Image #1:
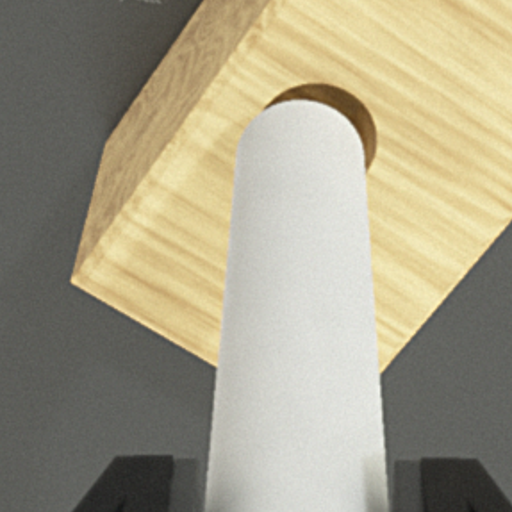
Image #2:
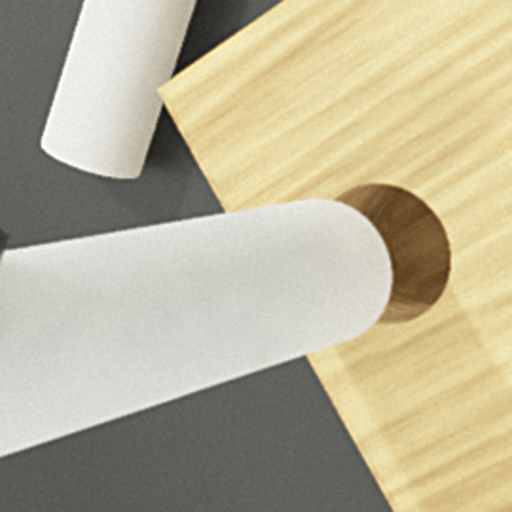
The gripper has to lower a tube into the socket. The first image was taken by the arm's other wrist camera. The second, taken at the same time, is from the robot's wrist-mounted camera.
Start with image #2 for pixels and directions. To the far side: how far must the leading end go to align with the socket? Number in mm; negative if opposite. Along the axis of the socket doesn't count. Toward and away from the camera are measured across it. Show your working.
Image #2: leading end at (321, 270), socket at (381, 253)
Image #1: leading end at (299, 160), socket at (315, 141)
Let g be the gap along the axis, d the offset away from image #2's camera, and s the offset downward in image #2
s ≈ 0.2 mm
In image #2 it looks 6.5 mm out along the axis: 0.39 g + 0.92 d = 6.5
In image #1 it looks 2.3 mm out along the axis: 0.41 g - 0.7 d + 0.58 s = 2.3
Solving: g = 10.1 mm, d = 2.8 mm
=> -2.8
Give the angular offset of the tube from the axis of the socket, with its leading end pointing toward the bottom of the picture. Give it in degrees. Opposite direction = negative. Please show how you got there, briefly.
Leading end at (321, 270)
50 mm back along its center line: (80, 331)
If it were straight, that would be at (80, 331)
The difference has a component of 0.0 px toward the bottom of the picture
At about 11.75 px/mm, that's 0.0 / 11.75 = 0.0 mm
Its back end leans asin(0.0 / 50) = 0° that way
=> 0
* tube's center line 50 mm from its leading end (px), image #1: (297, 379)
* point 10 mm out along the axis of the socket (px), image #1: (316, 174)
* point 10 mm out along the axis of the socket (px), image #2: (344, 262)
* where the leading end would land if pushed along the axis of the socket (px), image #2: (358, 261)
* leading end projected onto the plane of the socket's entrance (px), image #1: (300, 126)
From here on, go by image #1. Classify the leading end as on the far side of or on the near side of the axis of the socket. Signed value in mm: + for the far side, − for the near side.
-2.0
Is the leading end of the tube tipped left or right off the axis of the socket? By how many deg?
0°
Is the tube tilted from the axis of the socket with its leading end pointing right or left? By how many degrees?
0°
